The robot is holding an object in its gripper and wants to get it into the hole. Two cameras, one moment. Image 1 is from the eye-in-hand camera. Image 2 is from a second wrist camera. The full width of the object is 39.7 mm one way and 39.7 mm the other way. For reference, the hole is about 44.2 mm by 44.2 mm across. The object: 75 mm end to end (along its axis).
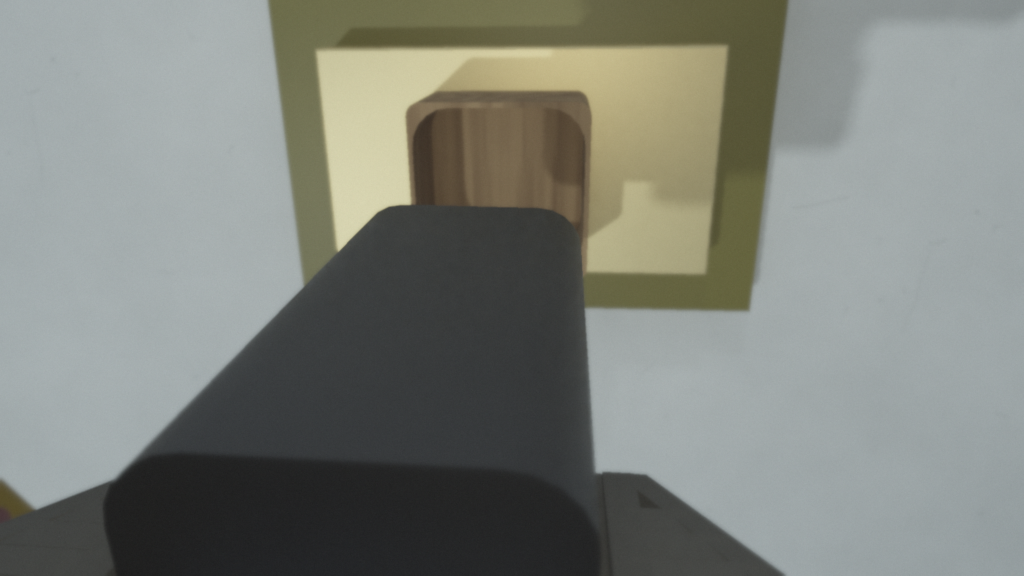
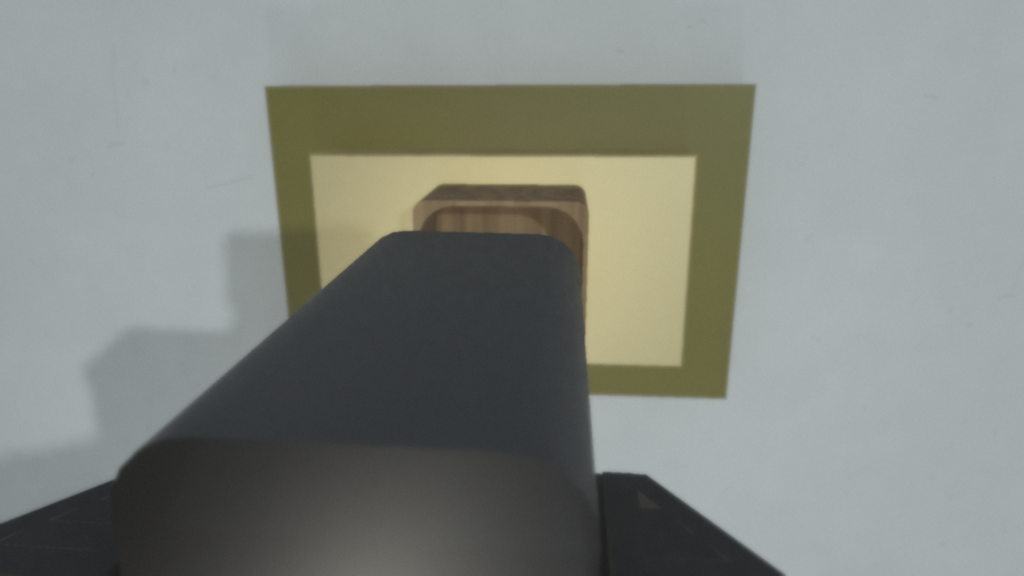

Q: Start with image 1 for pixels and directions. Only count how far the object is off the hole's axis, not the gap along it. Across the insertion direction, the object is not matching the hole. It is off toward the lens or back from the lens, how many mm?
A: Back from the lens, 7.4 mm.
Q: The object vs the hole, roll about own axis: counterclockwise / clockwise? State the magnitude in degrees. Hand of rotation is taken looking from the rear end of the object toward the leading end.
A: clockwise, 0.9°
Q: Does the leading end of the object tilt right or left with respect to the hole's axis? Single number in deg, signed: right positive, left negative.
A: 0.0
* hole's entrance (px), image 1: (498, 194)
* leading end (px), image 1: (471, 309)
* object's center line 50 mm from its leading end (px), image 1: (417, 474)
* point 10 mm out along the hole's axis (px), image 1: (495, 204)
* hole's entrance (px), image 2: (500, 286)
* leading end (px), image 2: (472, 335)
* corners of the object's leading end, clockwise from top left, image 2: (363, 229), (582, 235), (573, 434), (373, 424)
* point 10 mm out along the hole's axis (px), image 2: (497, 297)
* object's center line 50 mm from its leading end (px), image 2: (418, 484)
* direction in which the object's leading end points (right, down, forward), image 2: [0.08, -0.29, 0.95]
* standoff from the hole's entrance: 57.7 mm
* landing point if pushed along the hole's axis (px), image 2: (500, 258)
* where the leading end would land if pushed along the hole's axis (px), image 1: (499, 224)
